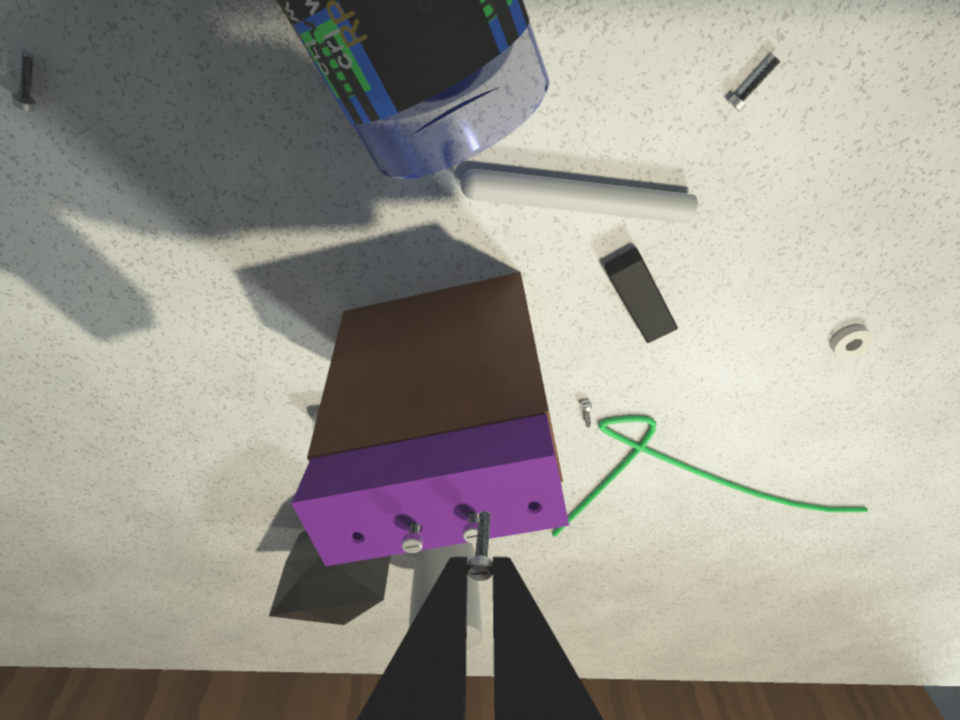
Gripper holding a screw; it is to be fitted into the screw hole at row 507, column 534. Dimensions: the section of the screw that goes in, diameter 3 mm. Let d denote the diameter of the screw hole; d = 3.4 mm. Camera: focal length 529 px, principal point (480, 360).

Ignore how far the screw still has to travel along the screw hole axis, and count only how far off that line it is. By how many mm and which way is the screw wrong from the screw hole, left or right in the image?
13 mm left

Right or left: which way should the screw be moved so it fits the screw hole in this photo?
right

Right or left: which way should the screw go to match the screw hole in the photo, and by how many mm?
Right, 13 mm

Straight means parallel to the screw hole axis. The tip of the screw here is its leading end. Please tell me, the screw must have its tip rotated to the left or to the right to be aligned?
To the left.

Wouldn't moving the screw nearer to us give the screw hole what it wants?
No
